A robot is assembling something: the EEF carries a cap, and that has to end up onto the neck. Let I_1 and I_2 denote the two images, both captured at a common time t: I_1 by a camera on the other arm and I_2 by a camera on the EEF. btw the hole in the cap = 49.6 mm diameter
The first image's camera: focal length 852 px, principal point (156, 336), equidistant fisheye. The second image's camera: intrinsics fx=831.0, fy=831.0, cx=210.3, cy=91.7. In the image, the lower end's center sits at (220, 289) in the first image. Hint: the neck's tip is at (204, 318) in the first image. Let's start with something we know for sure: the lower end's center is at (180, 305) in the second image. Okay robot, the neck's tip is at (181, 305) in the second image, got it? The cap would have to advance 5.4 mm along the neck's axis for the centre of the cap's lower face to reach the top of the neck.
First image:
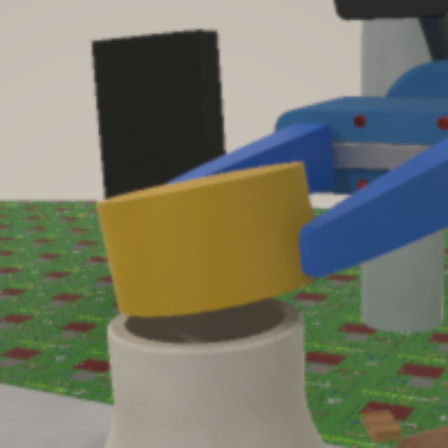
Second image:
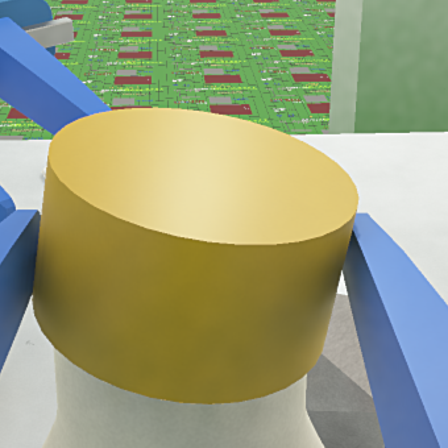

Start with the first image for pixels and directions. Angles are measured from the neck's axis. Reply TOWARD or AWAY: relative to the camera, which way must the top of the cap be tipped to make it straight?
TOWARD
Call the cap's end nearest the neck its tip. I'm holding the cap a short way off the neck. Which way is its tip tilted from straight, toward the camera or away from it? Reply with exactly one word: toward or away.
toward
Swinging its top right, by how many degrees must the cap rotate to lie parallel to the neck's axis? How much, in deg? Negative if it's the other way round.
8
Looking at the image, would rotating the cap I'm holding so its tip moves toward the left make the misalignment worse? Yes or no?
No
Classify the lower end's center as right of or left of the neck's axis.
Right
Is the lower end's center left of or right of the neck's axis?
Right
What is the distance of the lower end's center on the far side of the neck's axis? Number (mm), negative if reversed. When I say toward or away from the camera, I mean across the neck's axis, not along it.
7
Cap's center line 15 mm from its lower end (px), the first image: (209, 231)
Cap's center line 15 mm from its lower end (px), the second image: (193, 231)
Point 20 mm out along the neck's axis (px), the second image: (180, 211)
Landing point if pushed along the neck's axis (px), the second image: (180, 330)
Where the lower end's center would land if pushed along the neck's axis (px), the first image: (221, 309)
